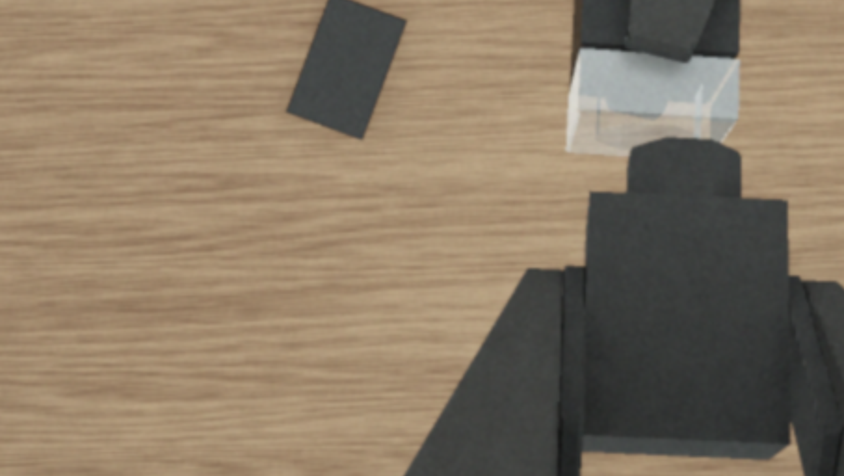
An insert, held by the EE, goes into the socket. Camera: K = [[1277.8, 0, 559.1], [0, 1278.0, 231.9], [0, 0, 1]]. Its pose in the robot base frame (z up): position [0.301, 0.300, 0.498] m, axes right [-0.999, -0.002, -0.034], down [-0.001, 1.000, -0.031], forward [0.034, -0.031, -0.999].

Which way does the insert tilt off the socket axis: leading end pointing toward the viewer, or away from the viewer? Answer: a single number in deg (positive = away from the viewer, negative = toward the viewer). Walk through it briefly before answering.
If it were straight, the insert would be seen about 75° from end-on
It's seen about 69° from end-on
Its back end leans 75 - 69 = 6° toward the viewer, so its leading end points away from the viewer
Answer: 6
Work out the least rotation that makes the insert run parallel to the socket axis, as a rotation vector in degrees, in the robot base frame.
[-6, 0, 0]
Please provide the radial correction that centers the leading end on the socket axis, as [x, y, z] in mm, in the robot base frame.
[3.8, 2.6, -16.2]
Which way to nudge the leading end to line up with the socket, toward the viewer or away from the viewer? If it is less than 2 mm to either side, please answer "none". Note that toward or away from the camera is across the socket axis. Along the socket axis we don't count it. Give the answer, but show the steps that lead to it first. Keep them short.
Leading end at (683, 156), socket at (647, 138)
Gap along the axis ≈ 6.7 mm
Pushed straight in, it lands at (684, 101)
Its miss has a component of 38.0 px toward the viewer
Scale that way ≈ 2.33 px/mm
Offset = 38.0 / 2.33 = 16.3 mm
Answer: away
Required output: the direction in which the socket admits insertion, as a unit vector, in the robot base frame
[-0.04, -0.98, -0.17]
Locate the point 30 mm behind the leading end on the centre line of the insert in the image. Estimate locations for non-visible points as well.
(679, 414)
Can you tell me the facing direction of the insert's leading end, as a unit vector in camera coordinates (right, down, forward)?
[0.04, -0.96, 0.29]
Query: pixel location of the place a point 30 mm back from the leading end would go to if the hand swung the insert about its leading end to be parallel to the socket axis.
(675, 417)
